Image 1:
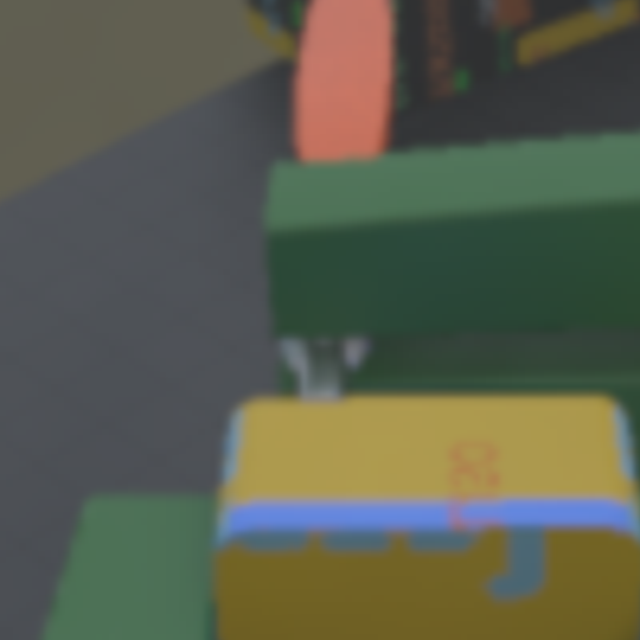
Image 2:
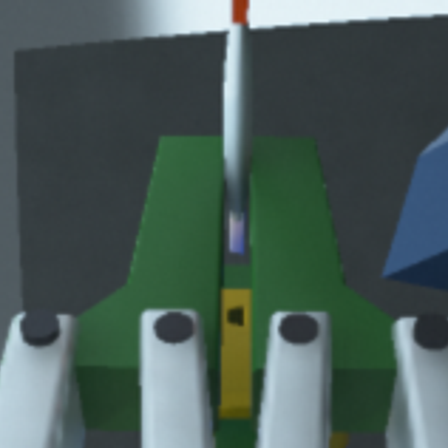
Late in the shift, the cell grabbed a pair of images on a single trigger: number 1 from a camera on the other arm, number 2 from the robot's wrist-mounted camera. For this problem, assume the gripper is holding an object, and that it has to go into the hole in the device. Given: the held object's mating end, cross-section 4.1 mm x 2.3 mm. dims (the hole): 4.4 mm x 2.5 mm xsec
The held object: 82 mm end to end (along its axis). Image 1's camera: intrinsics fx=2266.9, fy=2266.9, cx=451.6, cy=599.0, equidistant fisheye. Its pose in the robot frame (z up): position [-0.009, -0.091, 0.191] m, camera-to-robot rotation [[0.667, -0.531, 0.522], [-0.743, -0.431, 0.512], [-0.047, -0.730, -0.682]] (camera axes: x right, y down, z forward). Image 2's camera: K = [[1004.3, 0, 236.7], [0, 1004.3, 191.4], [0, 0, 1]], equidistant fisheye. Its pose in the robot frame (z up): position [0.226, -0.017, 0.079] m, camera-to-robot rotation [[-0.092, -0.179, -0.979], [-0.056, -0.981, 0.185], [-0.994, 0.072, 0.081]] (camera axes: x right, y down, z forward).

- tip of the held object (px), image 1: [321, 408]
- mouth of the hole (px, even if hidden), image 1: [352, 504]
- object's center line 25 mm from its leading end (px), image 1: [332, 246]
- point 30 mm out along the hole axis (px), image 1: [361, 287]
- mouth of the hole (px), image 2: [236, 315]
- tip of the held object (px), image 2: [236, 245]
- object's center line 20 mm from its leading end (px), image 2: [238, 135]
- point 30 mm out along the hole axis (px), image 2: [237, 159]
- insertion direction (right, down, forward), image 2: [-0.01, 0.80, 0.60]
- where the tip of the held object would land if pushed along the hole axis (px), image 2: [236, 304]
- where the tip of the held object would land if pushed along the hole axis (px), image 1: [314, 506]

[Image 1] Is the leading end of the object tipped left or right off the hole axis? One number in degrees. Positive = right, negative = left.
0

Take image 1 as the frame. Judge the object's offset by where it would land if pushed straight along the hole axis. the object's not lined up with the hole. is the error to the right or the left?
to the left

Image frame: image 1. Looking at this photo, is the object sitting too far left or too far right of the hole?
It's sitting too far left.
